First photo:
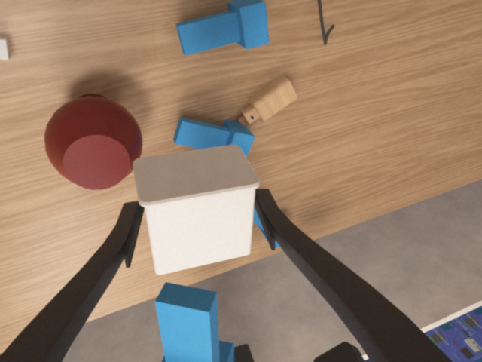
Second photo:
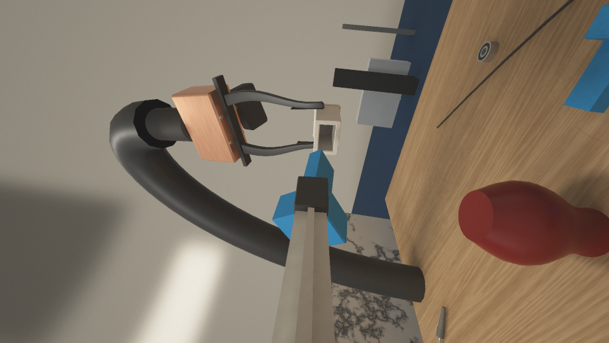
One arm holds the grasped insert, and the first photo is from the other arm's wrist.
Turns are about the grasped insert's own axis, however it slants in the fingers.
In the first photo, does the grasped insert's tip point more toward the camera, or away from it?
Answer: toward

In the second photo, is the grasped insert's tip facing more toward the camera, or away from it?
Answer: away

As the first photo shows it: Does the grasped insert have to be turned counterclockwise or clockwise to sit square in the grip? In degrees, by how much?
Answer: counterclockwise, 31 deg

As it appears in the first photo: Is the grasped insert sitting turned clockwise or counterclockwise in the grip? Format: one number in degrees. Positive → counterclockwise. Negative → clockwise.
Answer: -31
